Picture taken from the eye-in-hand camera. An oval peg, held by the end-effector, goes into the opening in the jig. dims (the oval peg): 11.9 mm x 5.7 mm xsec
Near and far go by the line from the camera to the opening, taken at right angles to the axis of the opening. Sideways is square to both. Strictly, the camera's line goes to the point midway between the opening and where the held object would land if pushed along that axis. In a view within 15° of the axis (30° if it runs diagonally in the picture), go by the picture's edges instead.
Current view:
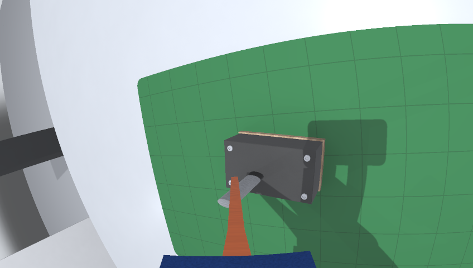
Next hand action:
Move the oval peg 0.5 mm up in the image and 1.8 mm closer to the camera. Then guide it straight in.
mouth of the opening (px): [256, 175]
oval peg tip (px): [253, 178]
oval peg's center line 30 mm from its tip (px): [232, 197]
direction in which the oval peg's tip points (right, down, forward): [0.50, -0.26, 0.83]
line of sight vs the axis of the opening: 33°
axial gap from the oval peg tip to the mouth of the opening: 3.1 mm
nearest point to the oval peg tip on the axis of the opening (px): [254, 177]
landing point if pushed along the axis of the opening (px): [254, 177]
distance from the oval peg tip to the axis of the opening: 1.9 mm
